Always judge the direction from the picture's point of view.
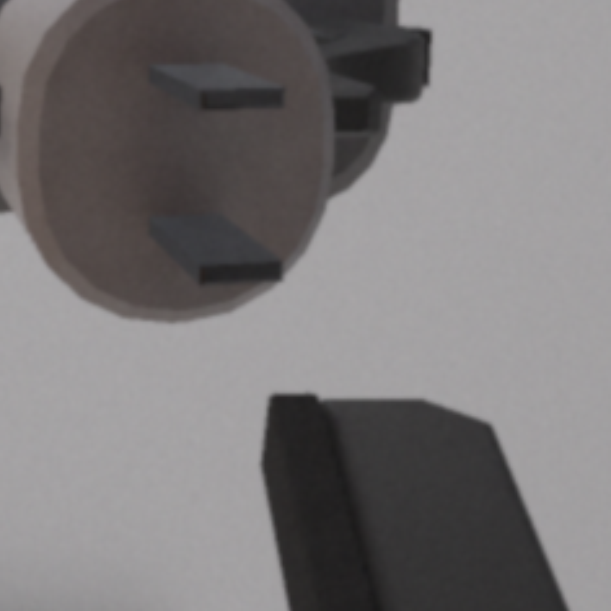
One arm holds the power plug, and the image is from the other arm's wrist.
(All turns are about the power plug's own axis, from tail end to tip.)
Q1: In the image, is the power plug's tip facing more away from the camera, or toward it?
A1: toward
